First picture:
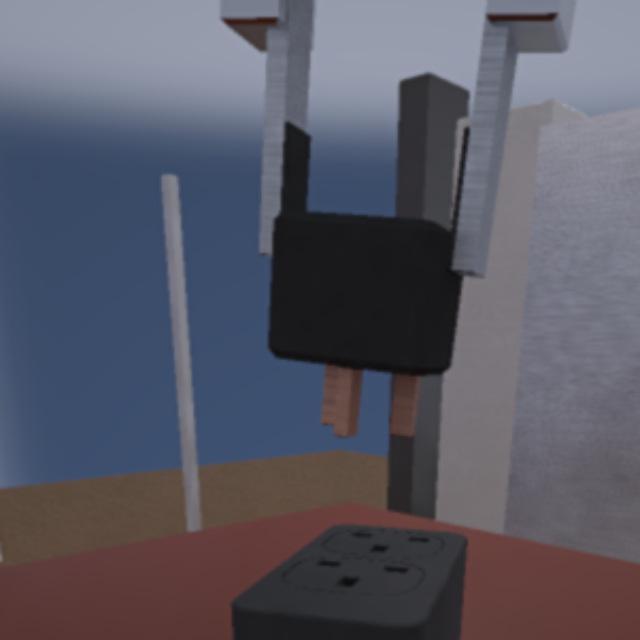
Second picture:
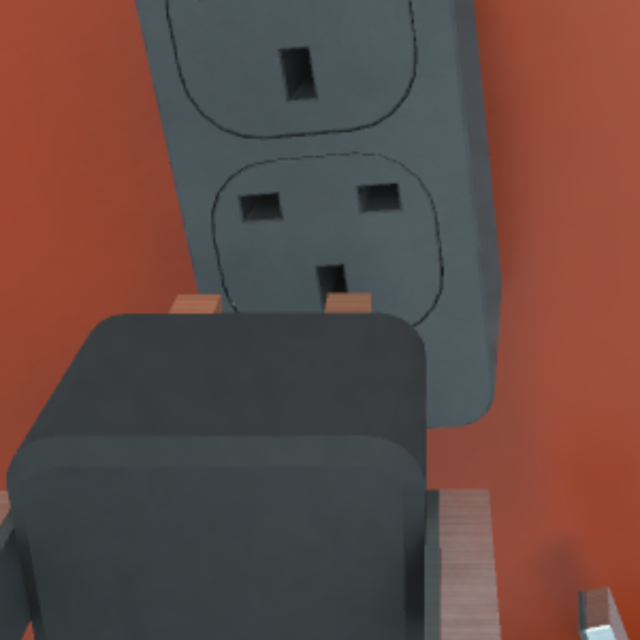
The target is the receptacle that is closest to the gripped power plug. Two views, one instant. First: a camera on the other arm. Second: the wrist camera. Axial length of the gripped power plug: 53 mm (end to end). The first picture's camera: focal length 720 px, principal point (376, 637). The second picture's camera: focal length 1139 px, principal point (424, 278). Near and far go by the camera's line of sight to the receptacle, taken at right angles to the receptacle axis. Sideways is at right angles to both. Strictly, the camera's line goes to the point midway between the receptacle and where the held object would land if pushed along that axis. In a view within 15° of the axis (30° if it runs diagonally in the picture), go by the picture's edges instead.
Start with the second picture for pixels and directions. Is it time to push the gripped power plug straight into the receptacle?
Not yet. Swing the gripped power plug's tail end 4° left and 2° to the far side, pivoting on its leading end. Turn it 6° counterclockwise, as seen from its tail end. Then slide it straight in.
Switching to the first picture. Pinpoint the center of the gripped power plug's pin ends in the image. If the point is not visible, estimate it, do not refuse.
(355, 433)
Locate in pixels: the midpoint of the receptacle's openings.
(354, 574)
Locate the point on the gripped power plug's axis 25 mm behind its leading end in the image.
(363, 339)
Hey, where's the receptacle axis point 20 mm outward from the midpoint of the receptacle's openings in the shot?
(355, 510)
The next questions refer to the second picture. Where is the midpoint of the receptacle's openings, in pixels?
(327, 251)
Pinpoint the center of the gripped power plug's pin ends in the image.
(279, 361)
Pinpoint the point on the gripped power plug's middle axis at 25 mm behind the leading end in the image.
(256, 451)
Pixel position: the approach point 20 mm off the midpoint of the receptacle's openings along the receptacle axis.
(307, 297)
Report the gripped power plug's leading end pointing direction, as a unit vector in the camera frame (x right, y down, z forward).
[0.01, -0.40, 0.92]
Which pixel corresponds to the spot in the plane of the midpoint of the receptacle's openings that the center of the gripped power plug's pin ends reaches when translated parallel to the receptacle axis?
(326, 253)
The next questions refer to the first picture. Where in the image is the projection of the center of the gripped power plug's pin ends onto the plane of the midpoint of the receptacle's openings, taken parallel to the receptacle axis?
(353, 574)
